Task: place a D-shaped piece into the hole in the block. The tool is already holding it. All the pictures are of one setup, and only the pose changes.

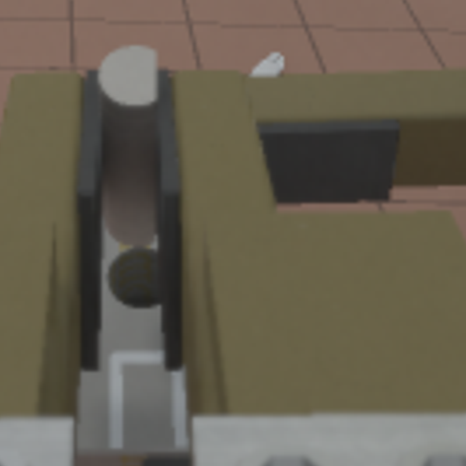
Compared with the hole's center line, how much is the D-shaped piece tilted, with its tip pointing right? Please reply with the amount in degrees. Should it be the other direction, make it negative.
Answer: 0.0
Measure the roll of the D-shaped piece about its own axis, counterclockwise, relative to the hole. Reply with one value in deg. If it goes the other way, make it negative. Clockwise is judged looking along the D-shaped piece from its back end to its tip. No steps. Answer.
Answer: 0.0
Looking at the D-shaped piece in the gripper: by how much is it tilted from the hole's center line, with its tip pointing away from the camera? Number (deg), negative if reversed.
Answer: +0.4
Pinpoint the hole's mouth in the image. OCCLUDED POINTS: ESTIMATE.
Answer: [141, 277]
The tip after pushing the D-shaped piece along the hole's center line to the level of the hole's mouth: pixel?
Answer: [136, 267]
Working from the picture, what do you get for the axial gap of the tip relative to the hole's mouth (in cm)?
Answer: 1.05 cm

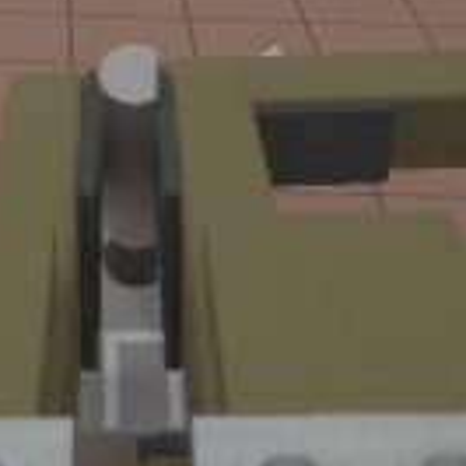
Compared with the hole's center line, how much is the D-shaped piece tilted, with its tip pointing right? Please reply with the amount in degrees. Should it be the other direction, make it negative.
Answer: 0.0
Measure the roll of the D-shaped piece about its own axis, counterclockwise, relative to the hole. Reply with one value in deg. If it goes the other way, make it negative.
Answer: 0.0
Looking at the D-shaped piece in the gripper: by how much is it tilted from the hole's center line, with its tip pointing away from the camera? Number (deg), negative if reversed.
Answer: -0.2
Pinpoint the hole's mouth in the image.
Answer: [136, 257]
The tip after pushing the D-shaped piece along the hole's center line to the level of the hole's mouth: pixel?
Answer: [136, 255]
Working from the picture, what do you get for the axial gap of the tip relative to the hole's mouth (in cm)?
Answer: 0.75 cm

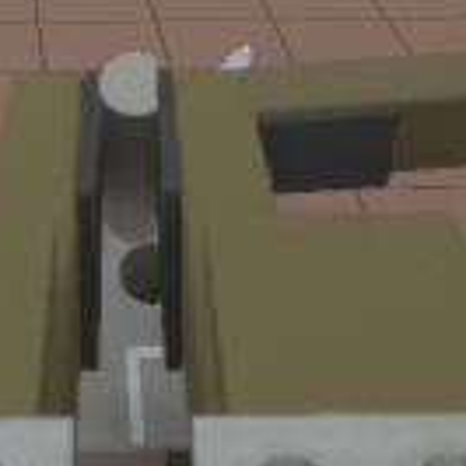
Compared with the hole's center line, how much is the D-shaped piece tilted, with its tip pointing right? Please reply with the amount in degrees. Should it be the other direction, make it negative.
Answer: -0.3
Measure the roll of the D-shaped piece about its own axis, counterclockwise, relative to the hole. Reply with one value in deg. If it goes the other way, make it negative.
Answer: -3.0
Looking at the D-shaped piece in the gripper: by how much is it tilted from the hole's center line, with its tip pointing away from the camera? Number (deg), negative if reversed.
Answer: +3.8
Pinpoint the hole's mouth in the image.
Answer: [152, 272]
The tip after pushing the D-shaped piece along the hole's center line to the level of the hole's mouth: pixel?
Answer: [136, 260]
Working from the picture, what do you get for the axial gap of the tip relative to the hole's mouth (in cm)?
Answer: 1.02 cm

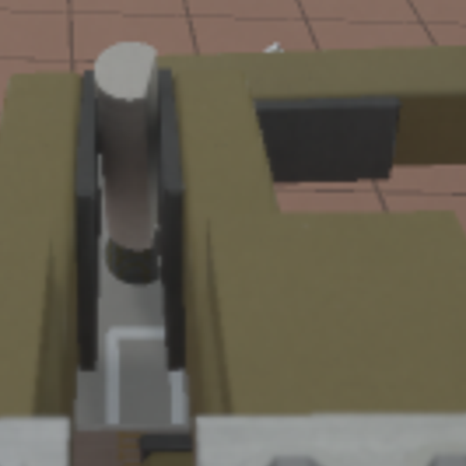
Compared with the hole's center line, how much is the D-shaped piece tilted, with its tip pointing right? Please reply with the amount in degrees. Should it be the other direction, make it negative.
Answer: +1.5
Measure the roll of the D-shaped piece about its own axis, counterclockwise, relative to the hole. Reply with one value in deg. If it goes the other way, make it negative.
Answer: -12.9
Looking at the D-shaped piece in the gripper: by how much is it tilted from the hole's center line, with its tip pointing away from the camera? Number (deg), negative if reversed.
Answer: -1.7
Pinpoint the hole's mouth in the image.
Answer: [138, 253]
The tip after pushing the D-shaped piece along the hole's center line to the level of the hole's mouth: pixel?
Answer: [138, 252]
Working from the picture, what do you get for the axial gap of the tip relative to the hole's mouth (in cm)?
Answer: 0.66 cm

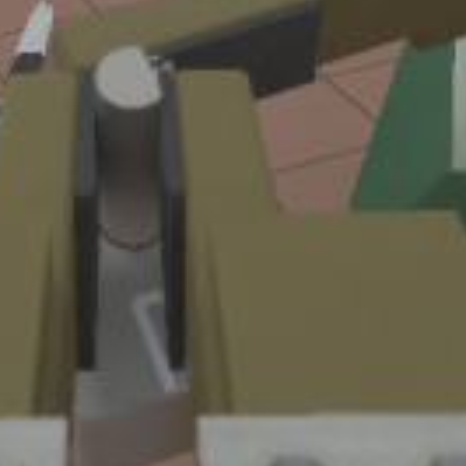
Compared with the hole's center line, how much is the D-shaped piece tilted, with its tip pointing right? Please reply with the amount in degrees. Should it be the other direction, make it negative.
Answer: +0.1
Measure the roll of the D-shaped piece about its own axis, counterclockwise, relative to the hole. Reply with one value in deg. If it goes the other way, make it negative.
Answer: 0.0
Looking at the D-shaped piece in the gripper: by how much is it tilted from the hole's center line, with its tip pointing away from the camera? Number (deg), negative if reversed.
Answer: +0.1
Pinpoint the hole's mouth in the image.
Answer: [132, 218]
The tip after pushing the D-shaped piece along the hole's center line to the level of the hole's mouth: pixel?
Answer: [132, 218]
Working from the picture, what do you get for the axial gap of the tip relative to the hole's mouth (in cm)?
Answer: 0.02 cm

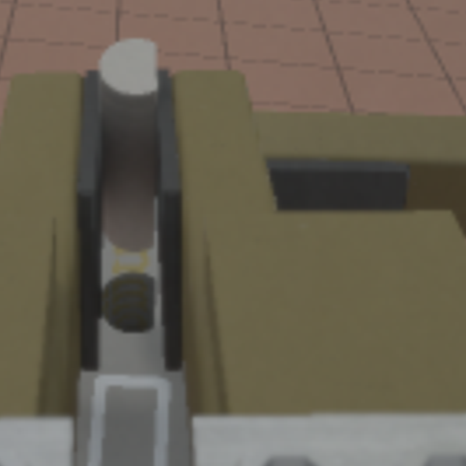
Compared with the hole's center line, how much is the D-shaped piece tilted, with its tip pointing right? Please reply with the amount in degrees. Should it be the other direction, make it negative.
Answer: -0.3
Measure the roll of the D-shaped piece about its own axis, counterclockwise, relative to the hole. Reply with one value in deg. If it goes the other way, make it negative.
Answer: +4.0
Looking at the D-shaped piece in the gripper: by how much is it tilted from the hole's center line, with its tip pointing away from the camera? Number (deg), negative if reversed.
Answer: +0.1
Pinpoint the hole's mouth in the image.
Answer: [133, 302]
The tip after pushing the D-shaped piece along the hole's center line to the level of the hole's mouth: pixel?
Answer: [135, 275]
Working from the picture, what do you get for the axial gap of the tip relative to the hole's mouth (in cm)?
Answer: 0.99 cm

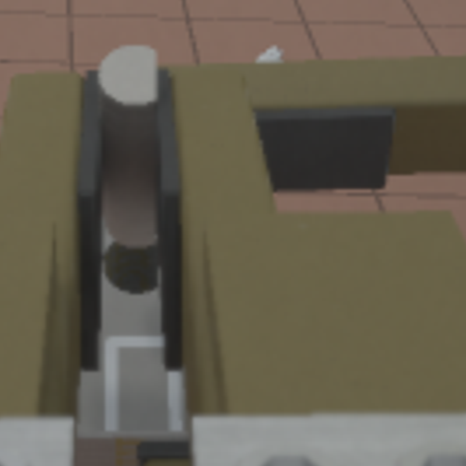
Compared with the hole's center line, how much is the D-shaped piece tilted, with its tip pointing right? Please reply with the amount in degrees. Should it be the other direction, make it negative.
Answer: 0.0
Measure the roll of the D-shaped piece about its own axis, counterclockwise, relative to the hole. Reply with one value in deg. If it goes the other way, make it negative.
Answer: 0.0
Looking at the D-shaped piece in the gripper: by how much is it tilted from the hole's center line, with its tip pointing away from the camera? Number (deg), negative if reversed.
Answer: 0.0
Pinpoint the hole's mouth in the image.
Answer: [136, 262]
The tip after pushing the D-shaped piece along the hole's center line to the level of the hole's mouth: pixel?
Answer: [136, 262]
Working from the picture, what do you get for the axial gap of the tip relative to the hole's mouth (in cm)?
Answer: 0.93 cm

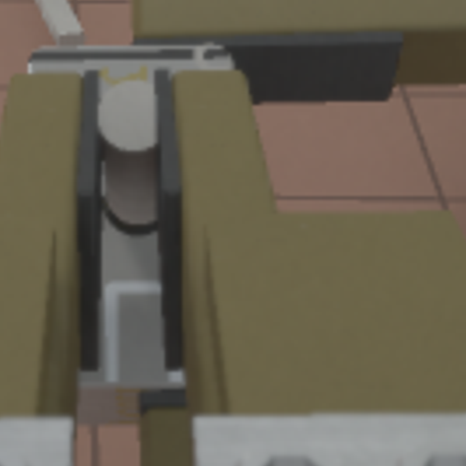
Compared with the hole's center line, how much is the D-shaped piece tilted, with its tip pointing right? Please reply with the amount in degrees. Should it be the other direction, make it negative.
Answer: +0.9
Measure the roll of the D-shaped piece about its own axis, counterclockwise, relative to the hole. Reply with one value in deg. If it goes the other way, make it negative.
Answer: 0.0
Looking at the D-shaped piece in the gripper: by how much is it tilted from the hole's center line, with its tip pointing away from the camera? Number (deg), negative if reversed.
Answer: +5.8
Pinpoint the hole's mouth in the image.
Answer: [137, 203]
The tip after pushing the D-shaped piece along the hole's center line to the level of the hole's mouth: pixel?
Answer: [138, 201]
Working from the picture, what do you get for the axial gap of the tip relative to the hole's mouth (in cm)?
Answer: 0.25 cm
